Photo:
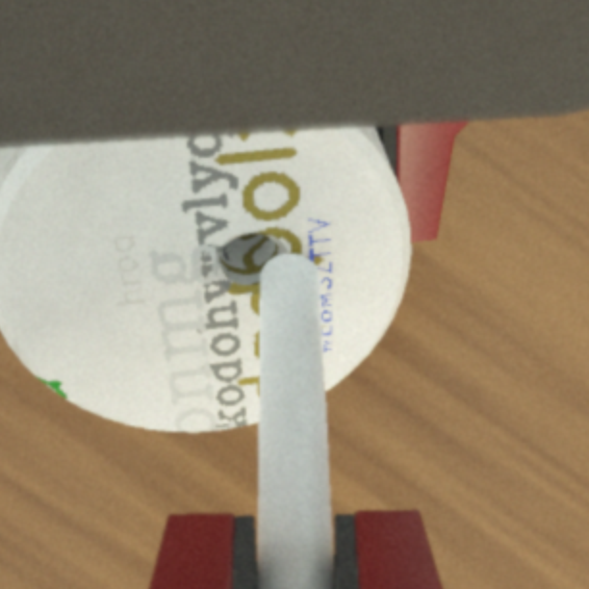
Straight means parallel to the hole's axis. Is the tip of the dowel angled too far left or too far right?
Too far right
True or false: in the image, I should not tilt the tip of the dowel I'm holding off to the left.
False
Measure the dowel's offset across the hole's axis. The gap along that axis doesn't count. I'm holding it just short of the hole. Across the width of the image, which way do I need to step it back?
To the left.
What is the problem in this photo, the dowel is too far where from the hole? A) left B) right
B
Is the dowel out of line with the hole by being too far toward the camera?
No
